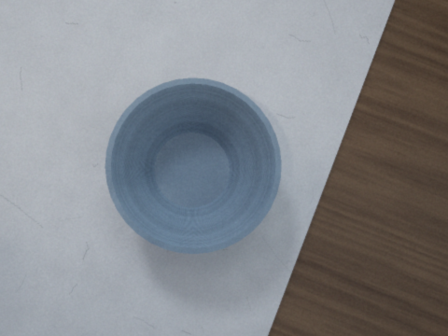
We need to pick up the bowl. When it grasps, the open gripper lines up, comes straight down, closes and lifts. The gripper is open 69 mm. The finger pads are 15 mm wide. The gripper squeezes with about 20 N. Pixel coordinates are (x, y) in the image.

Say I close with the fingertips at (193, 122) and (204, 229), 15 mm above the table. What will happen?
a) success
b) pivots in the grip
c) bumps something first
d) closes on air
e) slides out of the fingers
c
